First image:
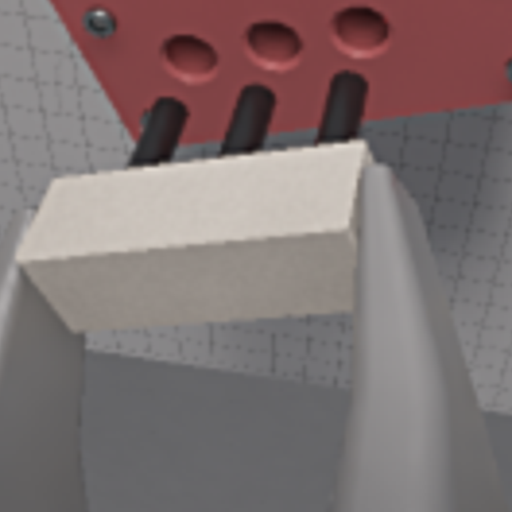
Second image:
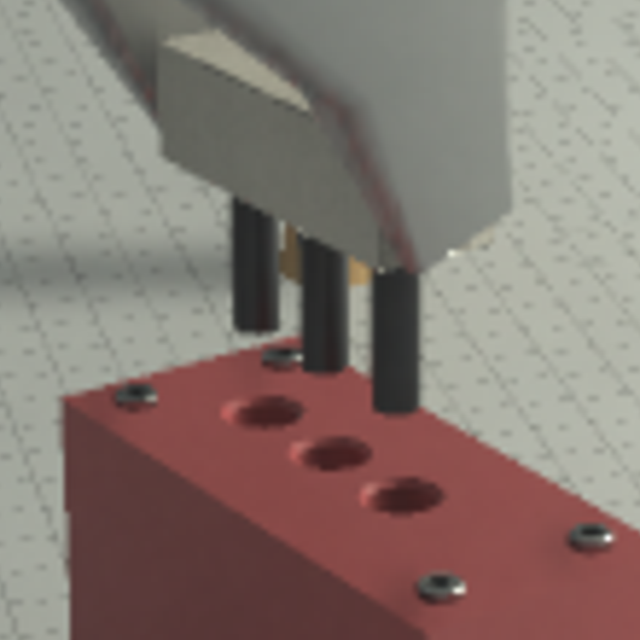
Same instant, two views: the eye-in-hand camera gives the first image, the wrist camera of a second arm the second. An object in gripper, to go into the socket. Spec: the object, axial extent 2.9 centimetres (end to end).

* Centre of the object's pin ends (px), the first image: (258, 98)
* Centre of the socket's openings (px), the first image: (273, 46)
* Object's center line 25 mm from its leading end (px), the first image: (208, 252)
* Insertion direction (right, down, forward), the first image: [0.11, -0.69, 0.71]
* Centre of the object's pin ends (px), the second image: (324, 365)
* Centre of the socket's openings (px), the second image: (331, 452)
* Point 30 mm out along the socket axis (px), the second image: (329, 170)
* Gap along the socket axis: 0.96 cm
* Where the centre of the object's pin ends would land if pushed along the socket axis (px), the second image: (325, 453)
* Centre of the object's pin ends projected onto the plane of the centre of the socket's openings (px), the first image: (273, 49)
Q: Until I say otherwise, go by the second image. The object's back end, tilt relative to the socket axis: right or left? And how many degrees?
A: 0 deg
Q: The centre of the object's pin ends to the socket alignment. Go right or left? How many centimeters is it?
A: Right, 0.06 cm
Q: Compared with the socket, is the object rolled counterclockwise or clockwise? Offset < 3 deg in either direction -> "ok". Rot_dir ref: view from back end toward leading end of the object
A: ok
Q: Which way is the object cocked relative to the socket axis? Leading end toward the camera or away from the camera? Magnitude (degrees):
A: 0 deg
